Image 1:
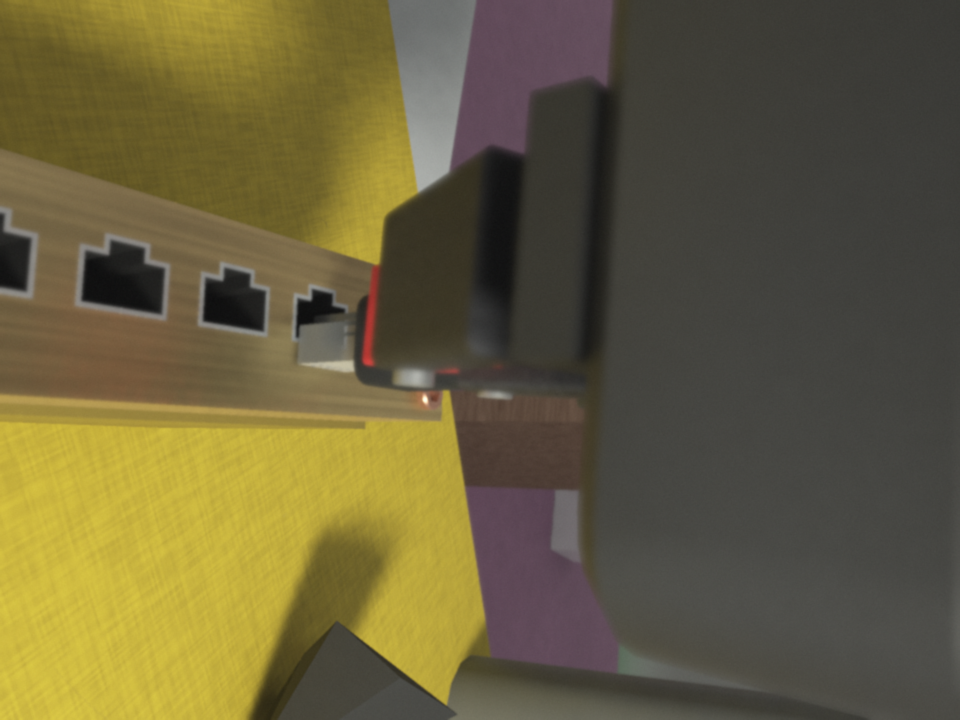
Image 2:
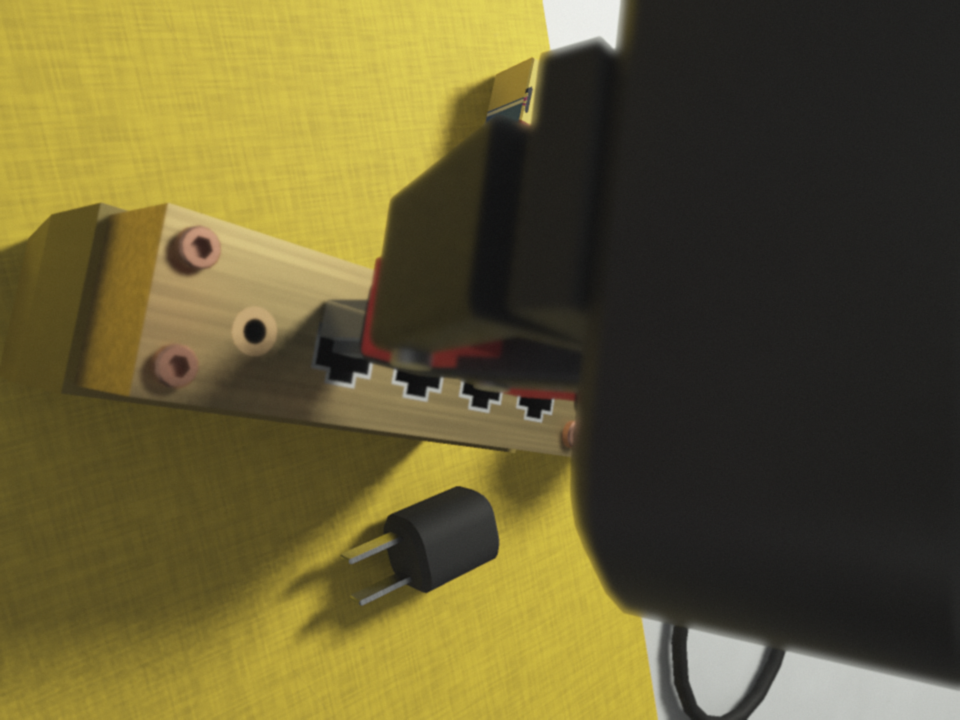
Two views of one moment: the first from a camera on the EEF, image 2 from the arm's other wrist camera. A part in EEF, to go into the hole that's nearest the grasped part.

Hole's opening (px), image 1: (321, 322)
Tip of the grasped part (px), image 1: (322, 349)
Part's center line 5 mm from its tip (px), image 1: (343, 348)
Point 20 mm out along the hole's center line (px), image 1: (409, 313)
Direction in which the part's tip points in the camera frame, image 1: [-0.84, 0.05, 0.54]
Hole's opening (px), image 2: (345, 351)
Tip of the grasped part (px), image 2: (348, 325)
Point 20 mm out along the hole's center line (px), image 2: (417, 356)
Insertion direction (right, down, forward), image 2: [-0.72, -0.04, 0.69]
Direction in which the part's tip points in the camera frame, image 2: [-0.72, -0.04, 0.69]
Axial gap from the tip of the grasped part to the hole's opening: 0.2 mm
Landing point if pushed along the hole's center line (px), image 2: (348, 325)
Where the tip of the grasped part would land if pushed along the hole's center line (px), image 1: (321, 349)

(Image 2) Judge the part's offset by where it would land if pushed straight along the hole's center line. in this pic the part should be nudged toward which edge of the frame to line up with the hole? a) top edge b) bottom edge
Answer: b
